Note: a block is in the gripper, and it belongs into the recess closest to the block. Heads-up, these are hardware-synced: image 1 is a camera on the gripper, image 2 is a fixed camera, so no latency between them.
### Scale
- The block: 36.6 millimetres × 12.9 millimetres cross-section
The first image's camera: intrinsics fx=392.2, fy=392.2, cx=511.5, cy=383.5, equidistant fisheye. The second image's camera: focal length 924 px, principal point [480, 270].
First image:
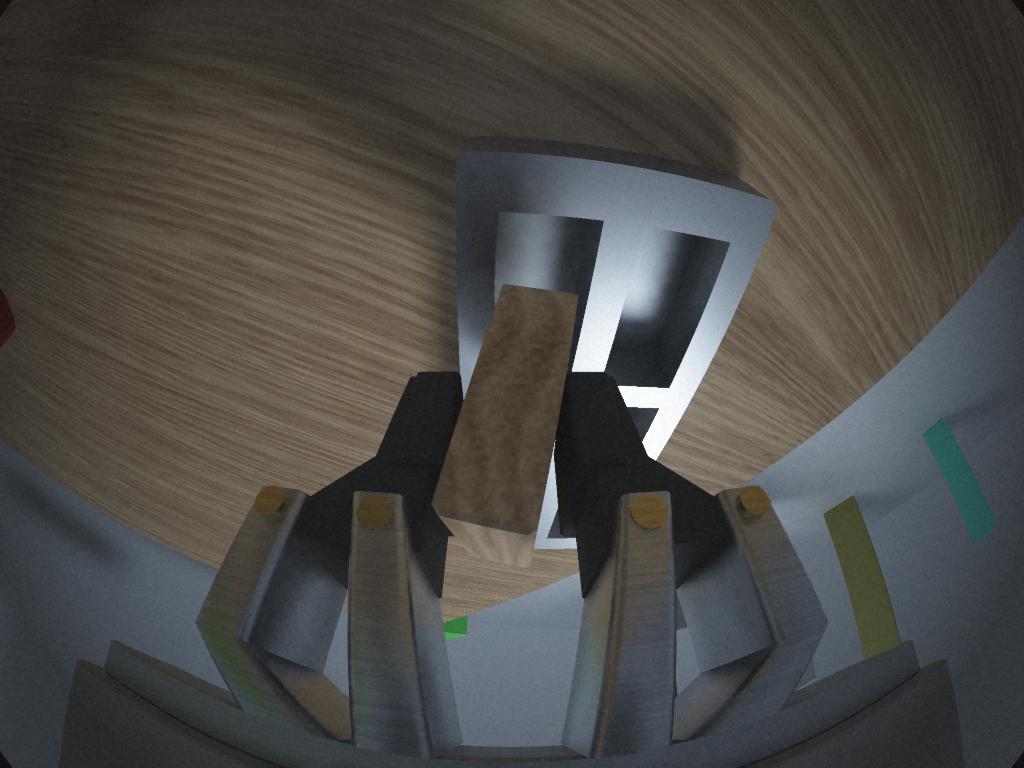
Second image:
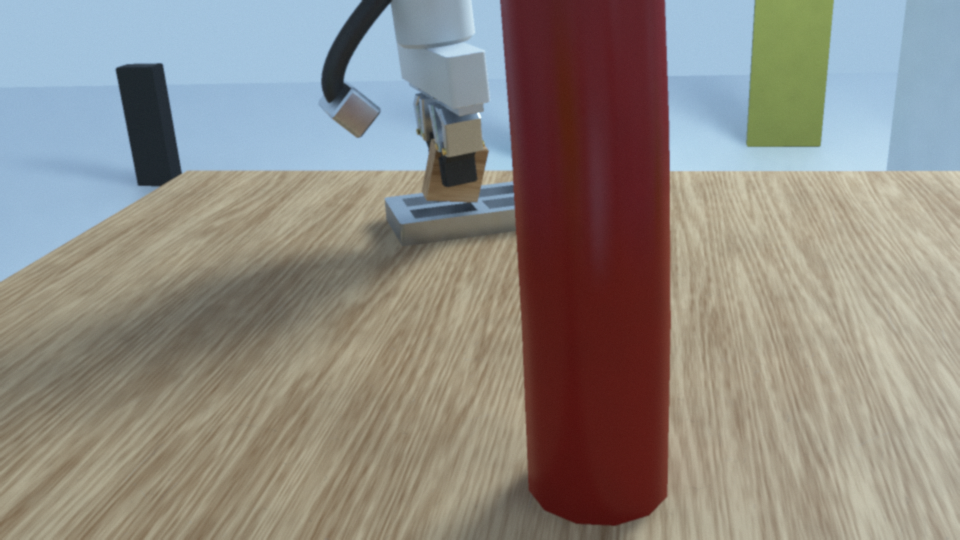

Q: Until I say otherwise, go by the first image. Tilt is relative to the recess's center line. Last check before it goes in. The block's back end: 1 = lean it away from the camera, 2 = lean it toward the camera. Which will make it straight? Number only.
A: 2

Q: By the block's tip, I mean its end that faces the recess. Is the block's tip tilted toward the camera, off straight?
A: Yes.

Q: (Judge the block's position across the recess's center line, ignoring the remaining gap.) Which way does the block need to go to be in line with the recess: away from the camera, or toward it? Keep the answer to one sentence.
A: It needs to go toward the camera.

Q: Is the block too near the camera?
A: No

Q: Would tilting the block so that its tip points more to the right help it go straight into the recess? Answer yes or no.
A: no

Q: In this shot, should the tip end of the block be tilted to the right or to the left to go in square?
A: It should be tilted to the left.

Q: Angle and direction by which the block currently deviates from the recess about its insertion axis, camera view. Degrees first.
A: 4° counterclockwise

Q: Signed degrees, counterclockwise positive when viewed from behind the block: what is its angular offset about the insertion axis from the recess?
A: +4

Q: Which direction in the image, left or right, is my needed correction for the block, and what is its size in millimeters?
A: Right, 0.9 mm

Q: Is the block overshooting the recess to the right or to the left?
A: left

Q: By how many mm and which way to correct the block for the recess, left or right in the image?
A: 0.9 mm right
